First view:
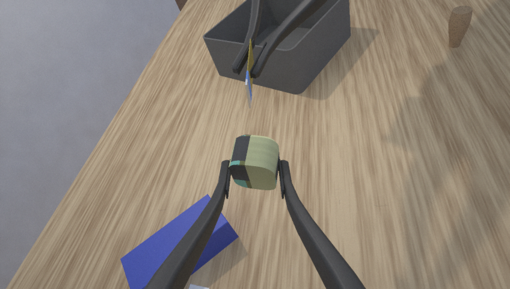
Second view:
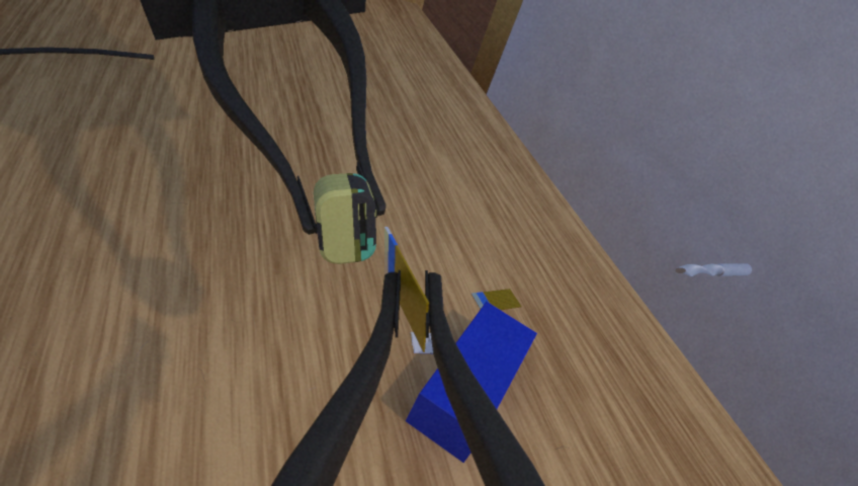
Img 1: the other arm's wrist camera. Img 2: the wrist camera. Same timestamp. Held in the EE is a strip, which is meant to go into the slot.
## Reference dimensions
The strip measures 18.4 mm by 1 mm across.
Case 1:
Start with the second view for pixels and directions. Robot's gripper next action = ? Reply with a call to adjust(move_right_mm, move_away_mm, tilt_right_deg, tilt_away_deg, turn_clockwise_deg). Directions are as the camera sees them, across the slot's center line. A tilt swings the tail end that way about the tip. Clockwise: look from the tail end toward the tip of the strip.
adjust(-5.1, 4.9, -6, -7, 0)

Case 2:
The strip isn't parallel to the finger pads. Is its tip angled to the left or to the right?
left

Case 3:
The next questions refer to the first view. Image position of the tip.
(248, 97)

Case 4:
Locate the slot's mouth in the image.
(247, 147)

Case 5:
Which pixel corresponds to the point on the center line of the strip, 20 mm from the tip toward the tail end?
(250, 70)

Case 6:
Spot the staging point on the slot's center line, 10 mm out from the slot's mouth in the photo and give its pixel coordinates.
(250, 130)

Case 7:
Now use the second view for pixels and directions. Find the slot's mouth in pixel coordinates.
(363, 228)

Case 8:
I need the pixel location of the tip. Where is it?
(385, 250)

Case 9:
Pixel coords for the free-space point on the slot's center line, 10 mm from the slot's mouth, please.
(367, 241)

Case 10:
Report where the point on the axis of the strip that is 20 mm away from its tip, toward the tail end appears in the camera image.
(406, 290)

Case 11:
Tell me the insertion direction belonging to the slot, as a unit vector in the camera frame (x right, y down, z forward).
[-0.25, -0.50, 0.83]

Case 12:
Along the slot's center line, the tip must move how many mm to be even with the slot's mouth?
27 mm

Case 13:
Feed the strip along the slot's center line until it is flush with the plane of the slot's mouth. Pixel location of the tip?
(372, 212)

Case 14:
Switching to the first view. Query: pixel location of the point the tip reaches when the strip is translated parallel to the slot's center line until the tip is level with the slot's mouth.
(238, 141)
